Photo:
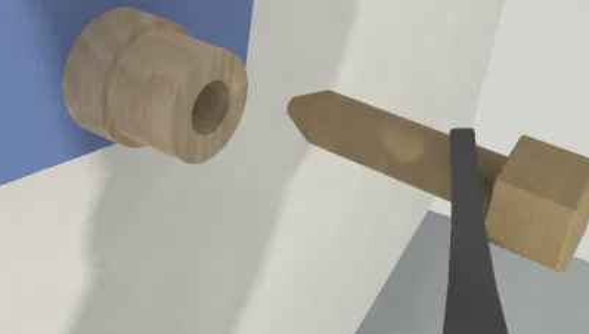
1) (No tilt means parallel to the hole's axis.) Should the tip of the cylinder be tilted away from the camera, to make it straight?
No
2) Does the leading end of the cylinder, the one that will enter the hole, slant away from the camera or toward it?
away
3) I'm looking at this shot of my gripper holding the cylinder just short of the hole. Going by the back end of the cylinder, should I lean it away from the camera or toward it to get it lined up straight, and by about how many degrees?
Away from the camera, 4°
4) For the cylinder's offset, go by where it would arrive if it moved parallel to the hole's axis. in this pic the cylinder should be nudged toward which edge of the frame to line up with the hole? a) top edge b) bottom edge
b
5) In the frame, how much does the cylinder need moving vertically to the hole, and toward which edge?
6.8 mm, toward the bottom edge
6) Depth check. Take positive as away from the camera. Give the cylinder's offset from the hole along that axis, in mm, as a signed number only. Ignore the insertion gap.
+7.2
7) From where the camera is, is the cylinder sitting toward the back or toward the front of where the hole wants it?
back
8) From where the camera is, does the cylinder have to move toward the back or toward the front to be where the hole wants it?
front
